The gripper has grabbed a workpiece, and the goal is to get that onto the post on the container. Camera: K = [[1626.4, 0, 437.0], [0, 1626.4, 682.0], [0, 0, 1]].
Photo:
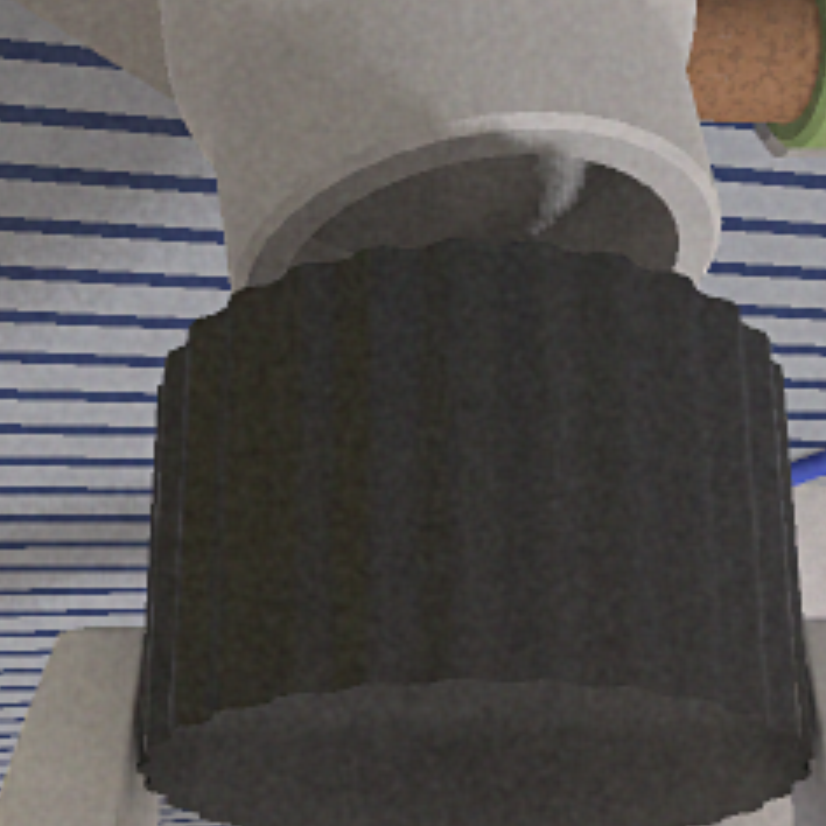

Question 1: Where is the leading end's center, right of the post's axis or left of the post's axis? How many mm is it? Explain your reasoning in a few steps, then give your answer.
Leading end at (469, 413), post at (479, 285)
Gap along the axis ≈ 11.2 mm
Pushed straight on, it lands at (443, 271)
Its miss has a component of 32.8 px left
Scale that way ≈ 14.33 px/mm
Offset = 32.8 / 14.33 = 2.3 mm
So: Left, 2.3 mm
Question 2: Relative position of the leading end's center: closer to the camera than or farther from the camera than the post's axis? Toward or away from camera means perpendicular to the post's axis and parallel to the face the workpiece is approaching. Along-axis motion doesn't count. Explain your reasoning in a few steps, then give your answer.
Leading end at (469, 413), post at (479, 285)
Gap along the axis ≈ 11.2 mm
Pushed straight on, it lands at (443, 271)
Its miss has a component of 21.1 px closer to the camera
Scale that way ≈ 7.93 px/mm
Offset = 21.1 / 7.93 = 2.7 mm
So: Closer
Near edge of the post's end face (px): (454, 137)
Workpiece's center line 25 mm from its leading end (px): (474, 775)
